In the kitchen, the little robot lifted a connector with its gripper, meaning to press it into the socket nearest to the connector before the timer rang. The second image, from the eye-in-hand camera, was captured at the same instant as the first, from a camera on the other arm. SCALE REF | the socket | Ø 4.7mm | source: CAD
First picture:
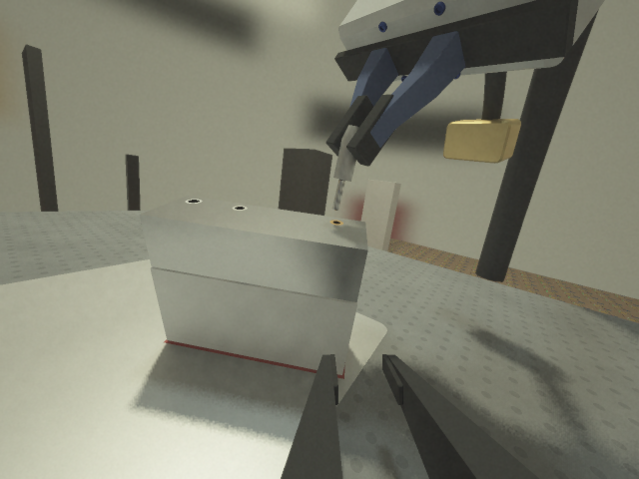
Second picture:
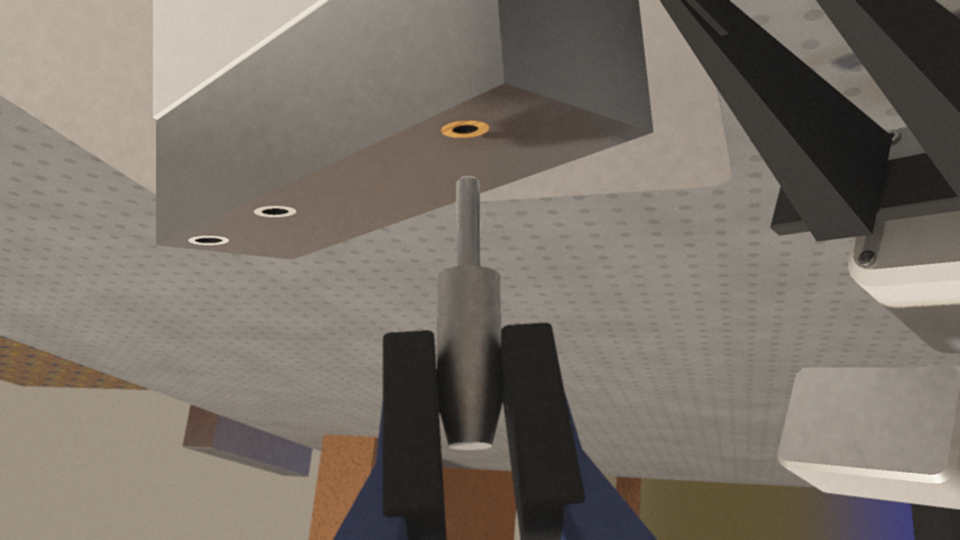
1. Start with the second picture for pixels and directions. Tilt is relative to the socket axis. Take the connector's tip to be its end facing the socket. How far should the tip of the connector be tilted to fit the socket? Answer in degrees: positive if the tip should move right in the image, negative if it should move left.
-3.2°
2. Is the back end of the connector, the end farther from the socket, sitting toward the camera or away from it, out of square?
Toward the camera
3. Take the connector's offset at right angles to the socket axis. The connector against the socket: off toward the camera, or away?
away
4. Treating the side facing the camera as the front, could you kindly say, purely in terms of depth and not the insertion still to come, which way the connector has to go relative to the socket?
Toward the front
